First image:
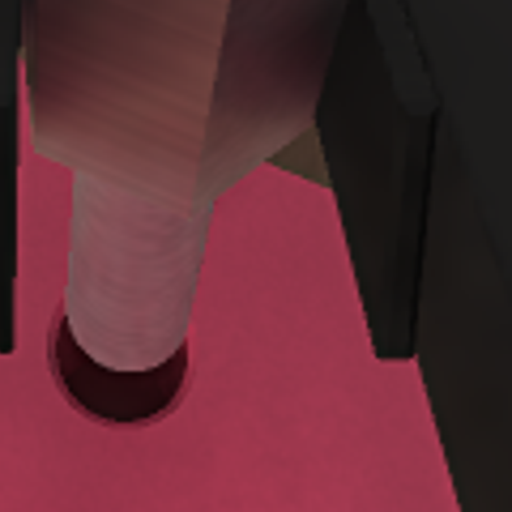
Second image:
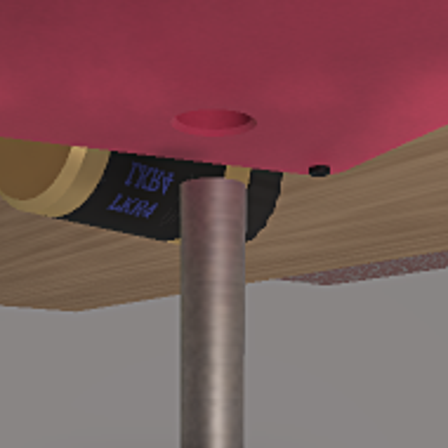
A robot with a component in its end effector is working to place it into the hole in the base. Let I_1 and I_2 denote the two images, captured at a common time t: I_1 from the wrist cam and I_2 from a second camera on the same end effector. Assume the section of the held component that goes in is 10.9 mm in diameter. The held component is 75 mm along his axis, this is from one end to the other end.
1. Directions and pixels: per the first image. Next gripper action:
It's lined up and straight, so guide it straight in.
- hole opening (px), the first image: [122, 346]
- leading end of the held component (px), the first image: [128, 305]
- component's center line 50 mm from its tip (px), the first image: [165, 27]
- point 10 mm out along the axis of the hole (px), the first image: [128, 307]
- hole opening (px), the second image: [213, 123]
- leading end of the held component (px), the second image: [213, 186]
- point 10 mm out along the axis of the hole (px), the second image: [213, 188]
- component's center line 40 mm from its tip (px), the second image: [212, 433]
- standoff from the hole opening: 9.5 mm
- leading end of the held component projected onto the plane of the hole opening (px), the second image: [213, 124]
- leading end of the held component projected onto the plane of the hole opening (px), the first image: [122, 343]
